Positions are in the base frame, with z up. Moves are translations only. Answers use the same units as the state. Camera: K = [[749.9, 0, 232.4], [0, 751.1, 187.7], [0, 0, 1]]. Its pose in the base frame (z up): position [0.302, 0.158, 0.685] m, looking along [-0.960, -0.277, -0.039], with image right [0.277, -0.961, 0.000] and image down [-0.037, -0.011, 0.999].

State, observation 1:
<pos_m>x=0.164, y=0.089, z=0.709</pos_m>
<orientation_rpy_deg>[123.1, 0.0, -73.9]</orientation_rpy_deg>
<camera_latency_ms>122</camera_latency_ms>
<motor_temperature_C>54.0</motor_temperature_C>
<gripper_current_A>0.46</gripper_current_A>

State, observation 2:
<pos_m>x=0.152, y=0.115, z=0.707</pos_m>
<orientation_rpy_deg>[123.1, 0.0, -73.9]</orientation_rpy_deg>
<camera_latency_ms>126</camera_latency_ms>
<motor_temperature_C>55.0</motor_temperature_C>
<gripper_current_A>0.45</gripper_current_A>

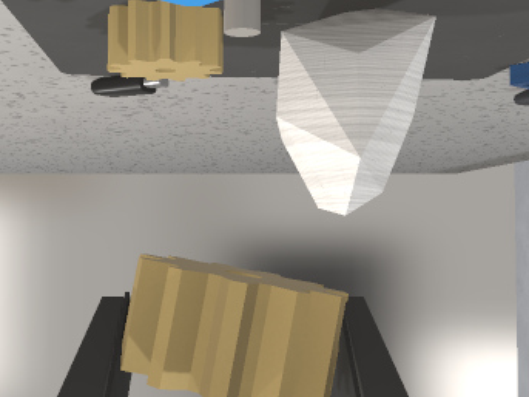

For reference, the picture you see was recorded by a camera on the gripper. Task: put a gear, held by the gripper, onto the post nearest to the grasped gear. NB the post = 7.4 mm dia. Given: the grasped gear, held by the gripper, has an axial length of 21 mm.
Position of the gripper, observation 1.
x=0.164, y=0.089, z=0.709
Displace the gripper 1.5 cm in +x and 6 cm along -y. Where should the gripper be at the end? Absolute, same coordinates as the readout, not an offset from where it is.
x=0.167, y=0.055, z=0.707
